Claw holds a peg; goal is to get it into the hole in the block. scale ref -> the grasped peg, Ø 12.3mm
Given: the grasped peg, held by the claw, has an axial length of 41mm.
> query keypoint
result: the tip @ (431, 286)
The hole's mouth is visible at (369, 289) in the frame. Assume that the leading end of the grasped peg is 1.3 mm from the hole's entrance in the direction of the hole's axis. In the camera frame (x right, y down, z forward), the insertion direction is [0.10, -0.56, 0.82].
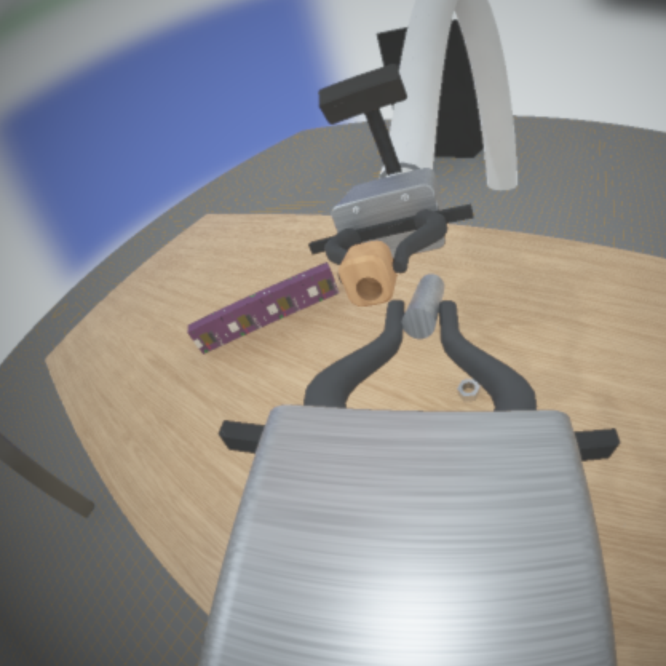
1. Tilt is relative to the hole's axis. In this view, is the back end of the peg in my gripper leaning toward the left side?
Yes
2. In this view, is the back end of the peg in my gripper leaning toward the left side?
Yes
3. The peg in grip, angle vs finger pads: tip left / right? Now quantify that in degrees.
right, 8°
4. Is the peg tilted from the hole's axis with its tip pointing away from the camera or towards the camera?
away
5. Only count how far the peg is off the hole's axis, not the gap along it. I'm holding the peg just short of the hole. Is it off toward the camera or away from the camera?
It's off toward the camera.
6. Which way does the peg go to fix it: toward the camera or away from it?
Away from the camera, 8.9 mm.
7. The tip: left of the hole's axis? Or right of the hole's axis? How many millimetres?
right, 28.5 mm
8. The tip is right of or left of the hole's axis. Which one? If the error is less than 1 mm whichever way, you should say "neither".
right
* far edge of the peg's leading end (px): (428, 298)
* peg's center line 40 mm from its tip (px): (419, 322)
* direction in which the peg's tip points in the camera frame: [0.20, -0.41, 0.89]
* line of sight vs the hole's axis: 31°
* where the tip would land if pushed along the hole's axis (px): (431, 285)
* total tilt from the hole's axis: 11°
